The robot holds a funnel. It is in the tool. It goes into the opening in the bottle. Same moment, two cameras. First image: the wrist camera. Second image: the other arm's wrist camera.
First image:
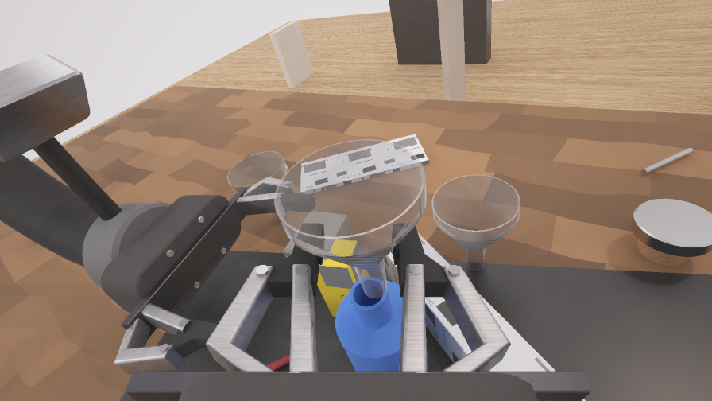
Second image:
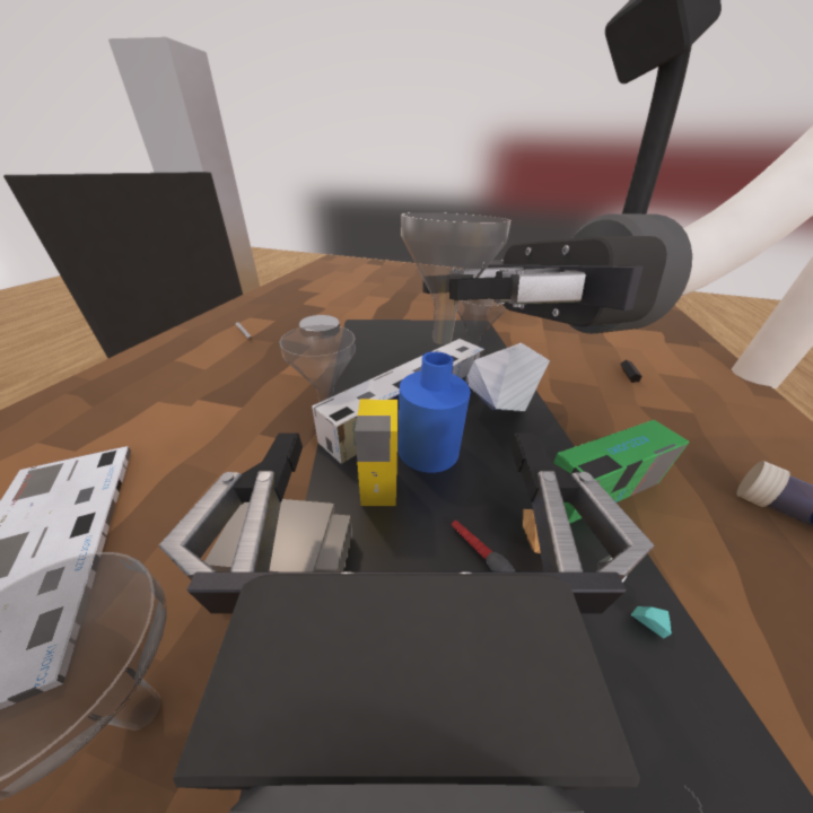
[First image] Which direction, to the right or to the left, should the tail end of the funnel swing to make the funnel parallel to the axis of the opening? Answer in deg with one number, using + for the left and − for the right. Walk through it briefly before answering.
Tip at (375, 288)
50 mm back along its center line: (357, 218)
If it were straight, that would be at (352, 218)
The difference has a component of 4.3 px to the right
At about 2.39 px/mm, that's 4.3 / 2.39 = 1.8 mm
Its tail end leans asin(1.8 / 50) = 2° that way, so its tip points to the left
=> 2
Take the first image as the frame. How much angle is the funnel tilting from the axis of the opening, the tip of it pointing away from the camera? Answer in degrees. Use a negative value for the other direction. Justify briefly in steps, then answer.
If it were straight, the funnel would be seen about 37° from end-on
It's seen about 35° from end-on
Its tail end leans 37 - 35 = 2° nearer to the camera, so its tip points further from the camera
=> 2
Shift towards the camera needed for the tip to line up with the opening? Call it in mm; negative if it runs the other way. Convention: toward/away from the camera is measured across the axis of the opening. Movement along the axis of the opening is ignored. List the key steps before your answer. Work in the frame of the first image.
The first image: tip at (375, 288), opening at (368, 292)
The second image: tip at (442, 340), opening at (437, 358)
Let g be the gap along the axis, d the offset away from the first image's camera, and s the offset to the right in the first image
s ≈ 4.5 mm
In the first image it looks 1.0 mm out along the axis: 0.59 g + 0.81 d - 0.02 s = 1.0
In the second image it looks 11.8 mm out along the axis: 0.88 g - 0.3 d + 0.37 s = 11.8
Solving: g = 9.6 mm, d = -5.6 mm
=> -5.6
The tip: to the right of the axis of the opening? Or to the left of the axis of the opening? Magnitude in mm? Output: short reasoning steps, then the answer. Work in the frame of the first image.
Tip at (375, 288), opening at (368, 292)
Gap along the axis ≈ 9.6 mm
Pushed straight in, it lands at (378, 298)
Its miss has a component of 8.4 px to the right
Scale that way ≈ 1.88 px/mm
Offset = 8.4 / 1.88 = 4.5 mm
=> 4.5 mm right
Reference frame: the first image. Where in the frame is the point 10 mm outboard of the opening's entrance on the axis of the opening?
(364, 281)
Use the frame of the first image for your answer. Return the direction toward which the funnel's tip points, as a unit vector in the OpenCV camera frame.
[0.18, 0.75, 0.64]
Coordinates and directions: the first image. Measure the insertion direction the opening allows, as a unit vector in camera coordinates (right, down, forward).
[0.22, 0.75, 0.62]
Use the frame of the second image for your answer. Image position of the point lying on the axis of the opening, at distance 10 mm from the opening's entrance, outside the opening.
(439, 344)
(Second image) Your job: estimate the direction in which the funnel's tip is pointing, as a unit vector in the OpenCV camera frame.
[-0.04, 0.83, 0.56]
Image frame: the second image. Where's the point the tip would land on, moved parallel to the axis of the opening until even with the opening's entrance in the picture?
(440, 354)
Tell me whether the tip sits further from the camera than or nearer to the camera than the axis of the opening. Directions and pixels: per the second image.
Further
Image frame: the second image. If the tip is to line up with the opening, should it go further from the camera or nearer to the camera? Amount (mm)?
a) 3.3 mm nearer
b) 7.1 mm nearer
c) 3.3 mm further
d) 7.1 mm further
b
